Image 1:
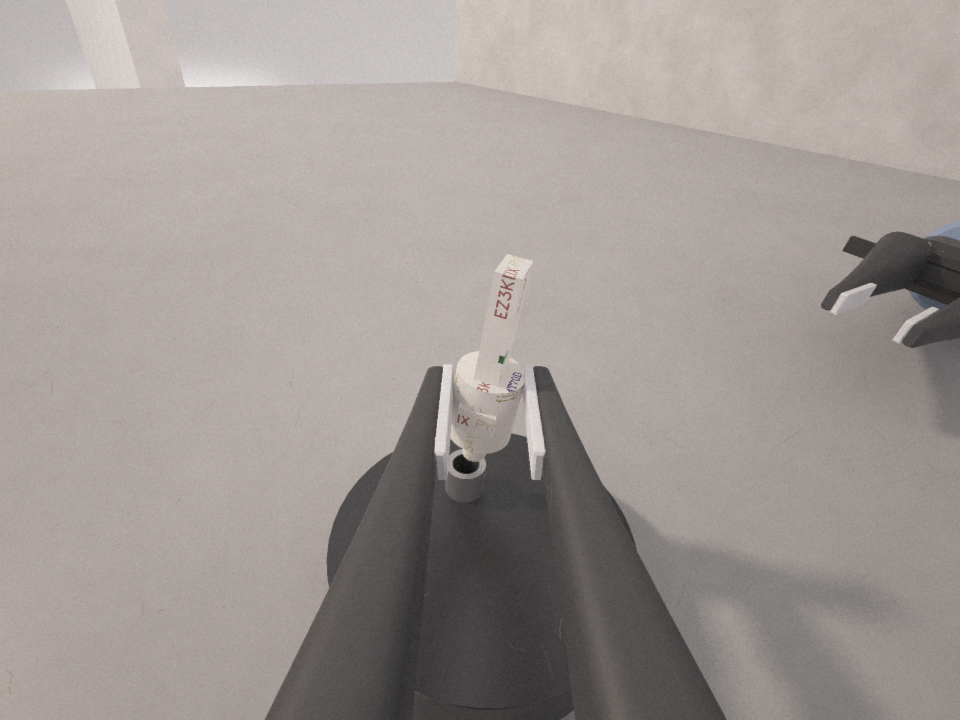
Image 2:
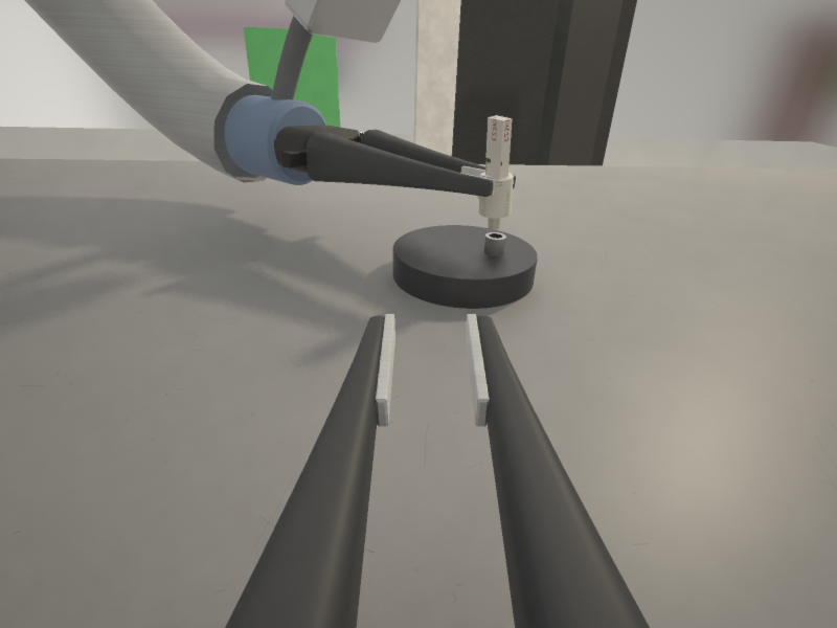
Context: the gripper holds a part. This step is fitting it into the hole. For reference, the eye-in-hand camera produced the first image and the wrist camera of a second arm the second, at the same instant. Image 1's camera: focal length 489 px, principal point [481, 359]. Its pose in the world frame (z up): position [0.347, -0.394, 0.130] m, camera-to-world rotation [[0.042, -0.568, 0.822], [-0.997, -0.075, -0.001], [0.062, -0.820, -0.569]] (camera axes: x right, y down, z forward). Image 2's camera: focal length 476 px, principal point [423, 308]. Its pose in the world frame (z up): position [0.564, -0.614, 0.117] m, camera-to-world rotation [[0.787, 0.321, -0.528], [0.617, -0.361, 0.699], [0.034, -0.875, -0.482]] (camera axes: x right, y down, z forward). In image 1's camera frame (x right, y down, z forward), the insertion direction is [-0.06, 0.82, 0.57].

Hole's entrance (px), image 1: [466, 463]
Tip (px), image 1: [473, 453]
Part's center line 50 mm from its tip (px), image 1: [508, 293]
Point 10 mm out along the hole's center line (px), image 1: [467, 437]
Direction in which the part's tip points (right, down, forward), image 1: [-0.16, 0.81, 0.57]
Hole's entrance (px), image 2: [495, 235]
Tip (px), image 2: [493, 227]
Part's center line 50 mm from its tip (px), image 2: [499, 132]
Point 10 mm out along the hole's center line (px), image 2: [497, 218]
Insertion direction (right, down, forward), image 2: [-0.03, 0.88, 0.48]
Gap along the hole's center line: 5.1 mm
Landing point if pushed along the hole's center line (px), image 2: [492, 236]
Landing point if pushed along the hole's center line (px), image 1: [472, 466]
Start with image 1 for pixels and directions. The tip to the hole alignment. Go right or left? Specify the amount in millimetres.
Left, 2.0 mm
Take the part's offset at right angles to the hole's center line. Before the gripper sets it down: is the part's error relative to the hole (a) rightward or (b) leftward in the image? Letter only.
a
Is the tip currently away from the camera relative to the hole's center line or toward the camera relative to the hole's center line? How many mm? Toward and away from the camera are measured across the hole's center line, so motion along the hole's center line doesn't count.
Toward, 0.7 mm
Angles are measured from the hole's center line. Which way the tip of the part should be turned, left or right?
It should be turned to the right.
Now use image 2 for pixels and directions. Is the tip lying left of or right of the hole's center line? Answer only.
Left
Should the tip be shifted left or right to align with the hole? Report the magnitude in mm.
Right, 1.6 mm
